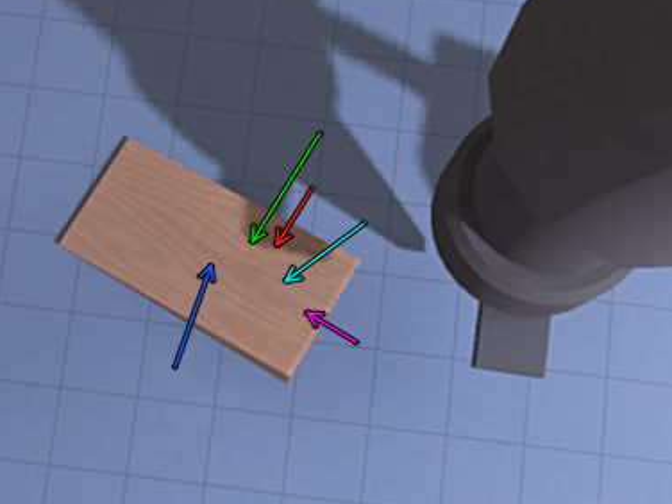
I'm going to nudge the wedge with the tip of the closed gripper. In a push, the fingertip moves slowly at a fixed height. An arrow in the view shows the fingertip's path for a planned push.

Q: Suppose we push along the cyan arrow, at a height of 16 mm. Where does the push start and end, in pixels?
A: From (364, 223) to (285, 281)

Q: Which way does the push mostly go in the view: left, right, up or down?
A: left

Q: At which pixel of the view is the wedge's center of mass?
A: (236, 273)

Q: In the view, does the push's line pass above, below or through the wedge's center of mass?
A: Below it

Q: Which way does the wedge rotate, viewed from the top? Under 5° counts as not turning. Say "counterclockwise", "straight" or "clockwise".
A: clockwise
